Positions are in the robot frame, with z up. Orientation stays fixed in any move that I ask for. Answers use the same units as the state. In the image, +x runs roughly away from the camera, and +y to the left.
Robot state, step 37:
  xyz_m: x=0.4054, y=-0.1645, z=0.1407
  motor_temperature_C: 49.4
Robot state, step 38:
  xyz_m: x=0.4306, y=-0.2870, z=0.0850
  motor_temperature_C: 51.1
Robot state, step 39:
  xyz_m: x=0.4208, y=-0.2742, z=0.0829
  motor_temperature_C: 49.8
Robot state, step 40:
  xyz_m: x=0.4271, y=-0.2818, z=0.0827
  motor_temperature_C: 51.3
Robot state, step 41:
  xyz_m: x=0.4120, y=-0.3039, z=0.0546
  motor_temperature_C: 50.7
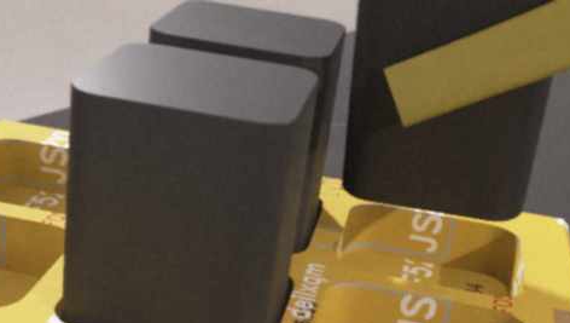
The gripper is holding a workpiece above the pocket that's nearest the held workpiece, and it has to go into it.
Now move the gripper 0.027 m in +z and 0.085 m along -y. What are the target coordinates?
x=0.4120, y=-0.3889, z=0.0816
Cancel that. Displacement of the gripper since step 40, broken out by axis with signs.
x=-0.0151, y=-0.0221, z=-0.0281
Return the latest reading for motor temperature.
50.7 C
